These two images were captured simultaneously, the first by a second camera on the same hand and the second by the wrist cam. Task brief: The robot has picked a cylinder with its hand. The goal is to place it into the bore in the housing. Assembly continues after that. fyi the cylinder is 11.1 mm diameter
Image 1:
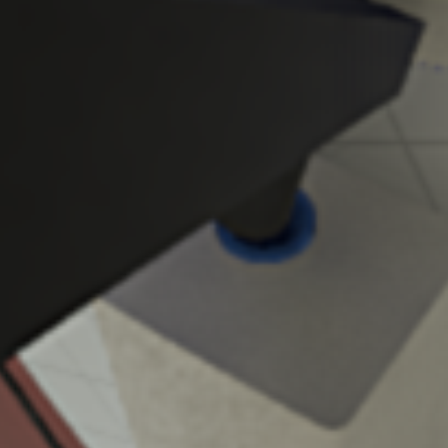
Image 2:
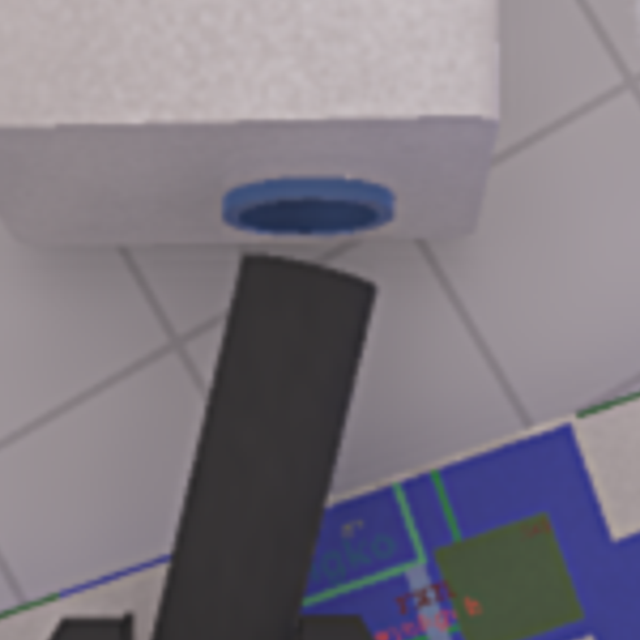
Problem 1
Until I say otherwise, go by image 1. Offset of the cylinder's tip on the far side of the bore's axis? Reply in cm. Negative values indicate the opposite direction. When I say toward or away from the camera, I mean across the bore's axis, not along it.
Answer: -0.22
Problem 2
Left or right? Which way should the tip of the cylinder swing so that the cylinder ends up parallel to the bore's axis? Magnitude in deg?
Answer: right, 14°
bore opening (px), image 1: (264, 216)
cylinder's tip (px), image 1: (248, 203)
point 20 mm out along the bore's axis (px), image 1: (257, 105)
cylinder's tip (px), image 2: (309, 271)
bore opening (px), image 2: (308, 217)
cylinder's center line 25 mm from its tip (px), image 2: (236, 580)
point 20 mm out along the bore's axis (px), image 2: (310, 464)
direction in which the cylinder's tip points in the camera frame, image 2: [0.23, -0.97, -0.02]
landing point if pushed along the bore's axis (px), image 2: (309, 207)
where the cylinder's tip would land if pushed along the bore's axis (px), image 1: (251, 229)
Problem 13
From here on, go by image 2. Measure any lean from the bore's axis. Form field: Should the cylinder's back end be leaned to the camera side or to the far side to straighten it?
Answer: The back end should be leaned 5° to the camera side.
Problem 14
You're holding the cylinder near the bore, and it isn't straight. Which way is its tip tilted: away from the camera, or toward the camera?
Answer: toward
